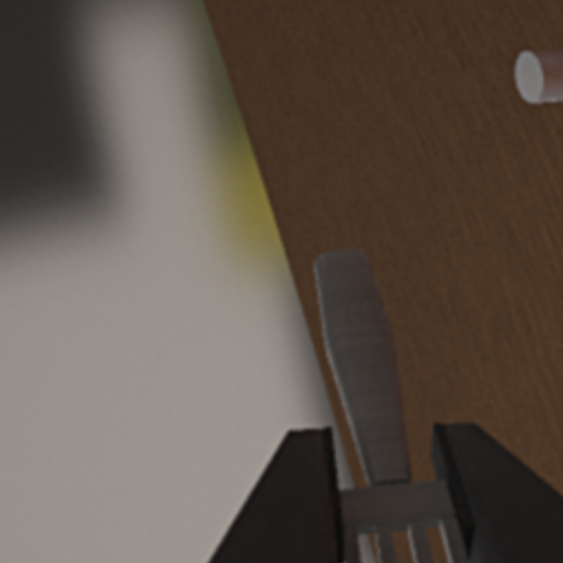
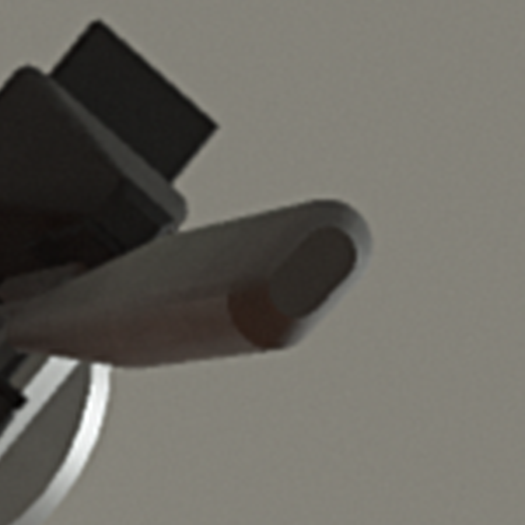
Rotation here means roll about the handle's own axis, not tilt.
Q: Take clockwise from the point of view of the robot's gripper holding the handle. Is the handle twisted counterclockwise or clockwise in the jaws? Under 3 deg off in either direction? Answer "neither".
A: counterclockwise
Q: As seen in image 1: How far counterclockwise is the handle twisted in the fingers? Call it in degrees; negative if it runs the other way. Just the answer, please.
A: 4
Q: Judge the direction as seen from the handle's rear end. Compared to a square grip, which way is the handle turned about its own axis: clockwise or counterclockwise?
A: counterclockwise
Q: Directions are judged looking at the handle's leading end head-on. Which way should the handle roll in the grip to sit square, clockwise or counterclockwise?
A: counterclockwise
